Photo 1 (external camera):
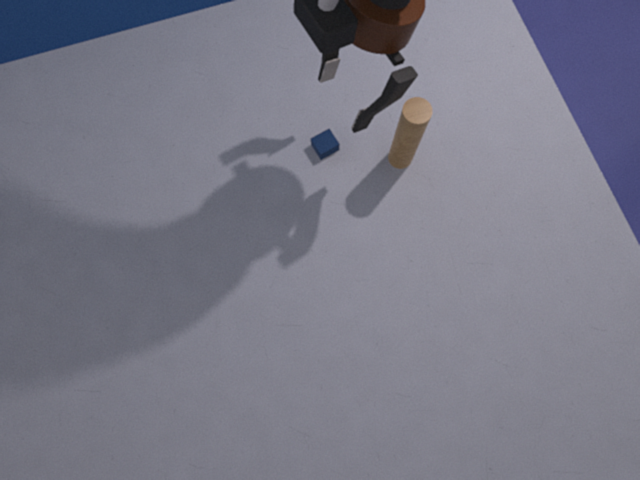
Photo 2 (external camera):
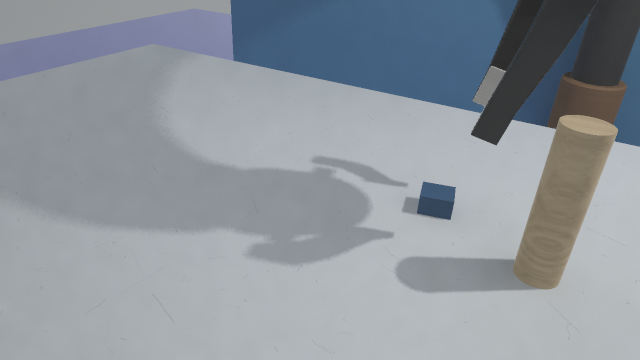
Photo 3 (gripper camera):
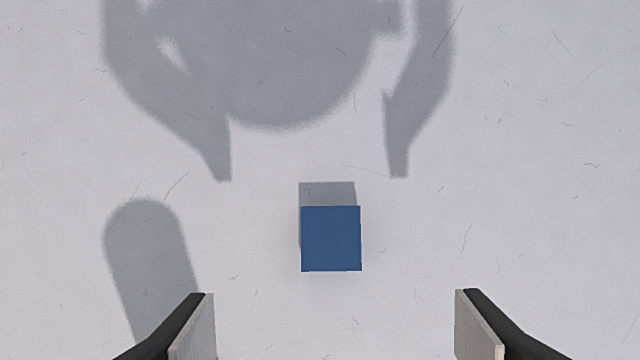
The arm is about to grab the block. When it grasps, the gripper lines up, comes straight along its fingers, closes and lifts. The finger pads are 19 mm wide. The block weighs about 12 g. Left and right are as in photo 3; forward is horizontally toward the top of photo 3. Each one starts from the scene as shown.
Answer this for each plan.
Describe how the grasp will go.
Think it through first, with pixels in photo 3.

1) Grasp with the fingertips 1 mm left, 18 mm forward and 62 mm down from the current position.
Open fingertips: (251, 253) and (411, 250)
Their height above the table: 25 mm
Way in: clear.
Between the pads: nothing. They close 5 mm short of it.
Answer: The fingers miss it, and close on air.

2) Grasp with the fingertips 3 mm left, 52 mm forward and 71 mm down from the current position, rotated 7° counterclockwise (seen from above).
Open fingertips: (252, 184) and (399, 162)
Their height above the table: 16 mm
Way in: clear.
Between the pads: nothing. They close 3 mm to the side of it.
Answer: The fingers miss it, and close on air.
